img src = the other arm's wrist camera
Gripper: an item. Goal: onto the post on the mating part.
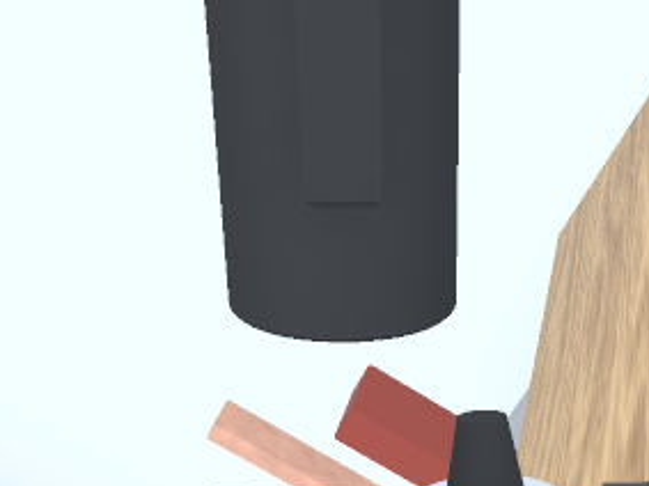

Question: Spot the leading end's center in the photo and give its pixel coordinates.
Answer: (343, 305)
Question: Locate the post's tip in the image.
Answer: (481, 416)
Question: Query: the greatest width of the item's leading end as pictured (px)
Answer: 226 px
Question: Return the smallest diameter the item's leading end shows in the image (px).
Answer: 73 px
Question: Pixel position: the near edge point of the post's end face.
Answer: (483, 423)
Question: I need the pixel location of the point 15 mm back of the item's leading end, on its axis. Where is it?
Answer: (335, 69)
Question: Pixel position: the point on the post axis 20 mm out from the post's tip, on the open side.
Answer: (467, 123)
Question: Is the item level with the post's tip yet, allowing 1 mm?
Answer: No
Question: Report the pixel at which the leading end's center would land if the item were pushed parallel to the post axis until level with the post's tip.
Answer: (355, 431)
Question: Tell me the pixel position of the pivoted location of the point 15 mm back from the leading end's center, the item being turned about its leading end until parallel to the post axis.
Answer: (322, 66)
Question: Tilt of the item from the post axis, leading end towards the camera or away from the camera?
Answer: Away
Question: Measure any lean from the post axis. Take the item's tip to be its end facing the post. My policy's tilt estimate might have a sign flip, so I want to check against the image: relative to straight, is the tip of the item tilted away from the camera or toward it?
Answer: The tip is tilted away from the camera.
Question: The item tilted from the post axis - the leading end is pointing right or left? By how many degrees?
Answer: Left, 3.5 degrees
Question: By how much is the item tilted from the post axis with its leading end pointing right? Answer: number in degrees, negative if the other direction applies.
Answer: -3.5
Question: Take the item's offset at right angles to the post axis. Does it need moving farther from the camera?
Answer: Yes.
